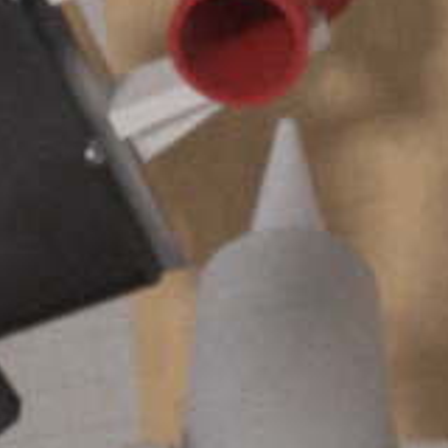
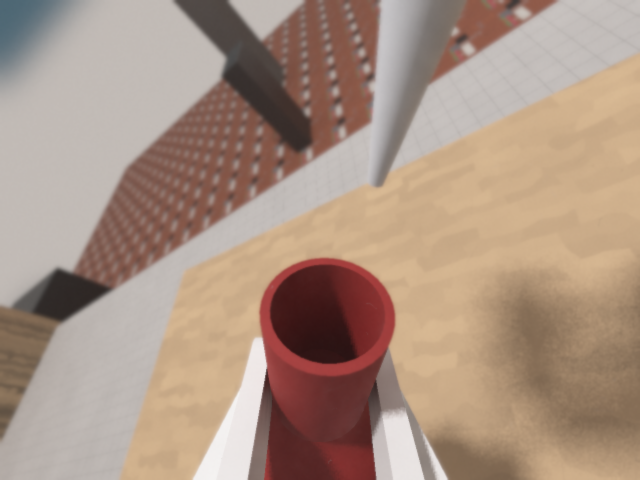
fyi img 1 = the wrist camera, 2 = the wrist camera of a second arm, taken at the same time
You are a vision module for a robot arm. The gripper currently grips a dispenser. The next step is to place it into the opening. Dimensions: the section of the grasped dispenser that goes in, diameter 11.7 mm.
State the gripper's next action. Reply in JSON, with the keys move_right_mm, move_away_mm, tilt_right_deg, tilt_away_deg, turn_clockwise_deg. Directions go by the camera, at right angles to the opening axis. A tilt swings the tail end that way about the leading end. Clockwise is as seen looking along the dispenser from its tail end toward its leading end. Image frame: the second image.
{"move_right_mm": -4.3, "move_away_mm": -8.9, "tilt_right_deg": -3, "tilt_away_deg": -4, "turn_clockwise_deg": 0}
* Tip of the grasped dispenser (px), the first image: (287, 125)
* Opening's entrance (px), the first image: (237, 44)
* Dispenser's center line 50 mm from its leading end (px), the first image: (289, 405)
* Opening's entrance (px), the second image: (327, 308)
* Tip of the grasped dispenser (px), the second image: (375, 182)
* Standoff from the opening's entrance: 20.1 mm
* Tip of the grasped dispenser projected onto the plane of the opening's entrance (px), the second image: (358, 271)
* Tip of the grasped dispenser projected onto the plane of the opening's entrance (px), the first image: (296, 61)
